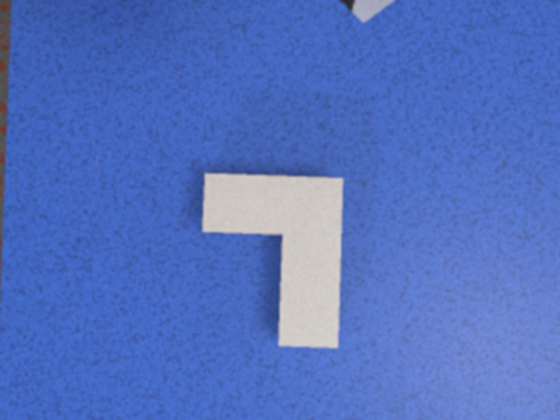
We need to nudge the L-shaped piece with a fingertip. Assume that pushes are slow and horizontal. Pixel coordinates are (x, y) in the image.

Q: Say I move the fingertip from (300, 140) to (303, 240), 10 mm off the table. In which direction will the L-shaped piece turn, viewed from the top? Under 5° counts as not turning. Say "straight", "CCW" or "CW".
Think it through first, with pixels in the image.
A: In the image, it goes mostly down.
The center of mass is at (289, 242).
The push's line passes right of the center of mass.
Pushing down, right of the center of mass, turns it clockwise.
Answer: CW
